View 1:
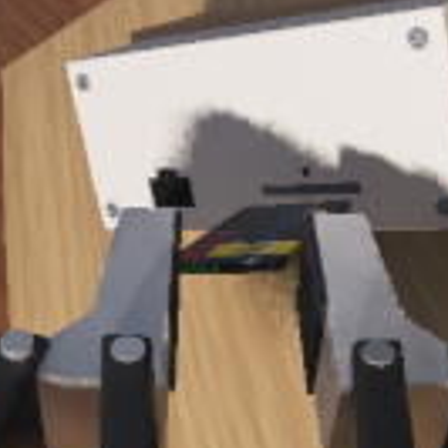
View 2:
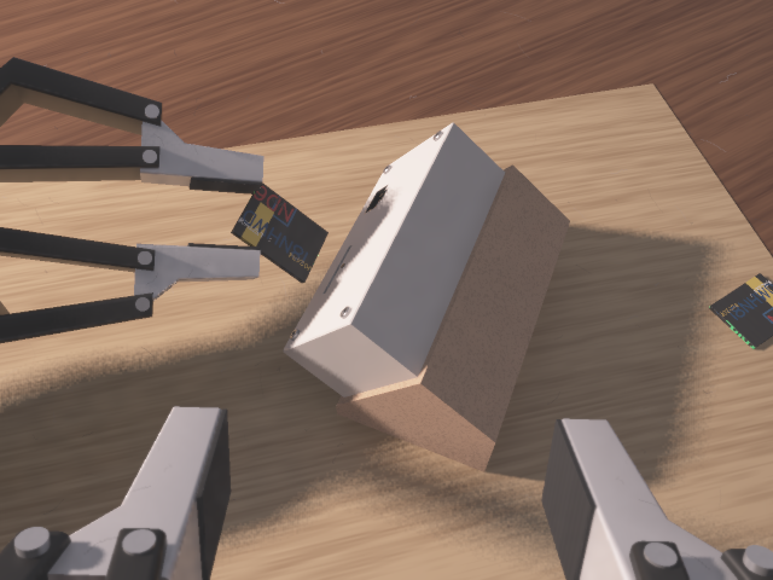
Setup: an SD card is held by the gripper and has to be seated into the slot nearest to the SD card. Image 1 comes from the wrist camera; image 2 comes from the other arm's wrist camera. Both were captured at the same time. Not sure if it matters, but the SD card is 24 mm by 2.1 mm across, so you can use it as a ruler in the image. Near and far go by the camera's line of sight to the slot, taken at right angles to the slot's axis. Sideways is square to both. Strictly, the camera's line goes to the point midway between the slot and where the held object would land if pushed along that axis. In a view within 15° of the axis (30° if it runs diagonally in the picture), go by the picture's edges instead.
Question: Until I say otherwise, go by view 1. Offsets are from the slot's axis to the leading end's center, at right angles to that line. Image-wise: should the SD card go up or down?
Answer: Up

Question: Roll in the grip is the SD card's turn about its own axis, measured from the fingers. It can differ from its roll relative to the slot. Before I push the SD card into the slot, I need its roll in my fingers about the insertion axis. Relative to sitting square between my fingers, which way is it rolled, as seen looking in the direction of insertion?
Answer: Counterclockwise

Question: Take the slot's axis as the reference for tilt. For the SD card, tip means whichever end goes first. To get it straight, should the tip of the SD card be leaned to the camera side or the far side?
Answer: Lean it 4° to the camera side.
